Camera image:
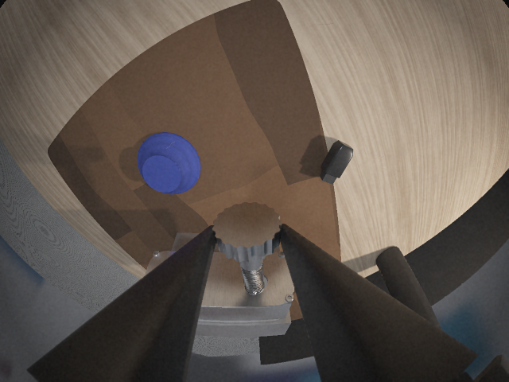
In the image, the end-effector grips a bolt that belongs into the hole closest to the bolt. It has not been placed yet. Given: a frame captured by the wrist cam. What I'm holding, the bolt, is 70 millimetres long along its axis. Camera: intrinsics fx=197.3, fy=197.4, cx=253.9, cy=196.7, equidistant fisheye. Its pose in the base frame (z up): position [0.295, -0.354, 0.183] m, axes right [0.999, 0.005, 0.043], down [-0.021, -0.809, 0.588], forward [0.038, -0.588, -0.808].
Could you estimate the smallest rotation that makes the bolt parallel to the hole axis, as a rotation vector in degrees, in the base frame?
[3, 0, -4]
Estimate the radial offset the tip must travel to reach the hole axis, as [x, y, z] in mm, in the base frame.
[3.3, 0.0, -7.6]
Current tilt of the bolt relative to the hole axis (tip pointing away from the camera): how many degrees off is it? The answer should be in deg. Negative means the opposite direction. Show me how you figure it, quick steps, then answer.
If it were straight, the bolt would be seen about 28° from end-on
It's seen about 31° from end-on
Its tail end leans 31 - 28 = 3° away from the camera, so its tip points towards the camera
Answer: -3
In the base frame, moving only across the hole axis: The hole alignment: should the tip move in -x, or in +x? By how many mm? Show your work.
Move right ≈ 2.8 mm, along [1.00, 0.00, 0.07]
Move away from the camera ≈ 7.8 mm, along [0.07, 0.00, -1.00]
x: 2.8 × 1.0 + 7.8 × 0.07 = 3.3 mm
Answer: 3.3 mm +x
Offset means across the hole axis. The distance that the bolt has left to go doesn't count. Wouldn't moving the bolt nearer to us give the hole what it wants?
No
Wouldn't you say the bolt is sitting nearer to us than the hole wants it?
Yes
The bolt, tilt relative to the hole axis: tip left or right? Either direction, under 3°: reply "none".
right
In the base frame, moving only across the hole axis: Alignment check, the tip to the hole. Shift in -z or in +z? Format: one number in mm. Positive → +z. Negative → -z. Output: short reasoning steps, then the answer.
Move right ≈ 2.8 mm, along [1.00, 0.00, 0.07]
Move away from the camera ≈ 7.8 mm, along [0.07, 0.00, -1.00]
z: 2.8 × 0.07 + 7.8 × -1.0 = -7.6 mm
Answer: -7.6
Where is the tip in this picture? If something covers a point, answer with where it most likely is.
(254, 287)
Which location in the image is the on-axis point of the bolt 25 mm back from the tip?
(252, 269)
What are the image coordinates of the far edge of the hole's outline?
(258, 272)
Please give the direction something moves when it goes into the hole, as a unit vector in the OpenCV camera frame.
[-0.01, 0.81, 0.59]
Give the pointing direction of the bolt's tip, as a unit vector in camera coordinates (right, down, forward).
[0.06, 0.83, 0.55]
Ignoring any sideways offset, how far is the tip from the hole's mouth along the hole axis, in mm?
3.5 mm
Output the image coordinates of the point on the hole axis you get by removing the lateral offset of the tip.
(258, 278)
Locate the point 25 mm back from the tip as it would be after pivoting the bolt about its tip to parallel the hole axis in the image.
(254, 270)
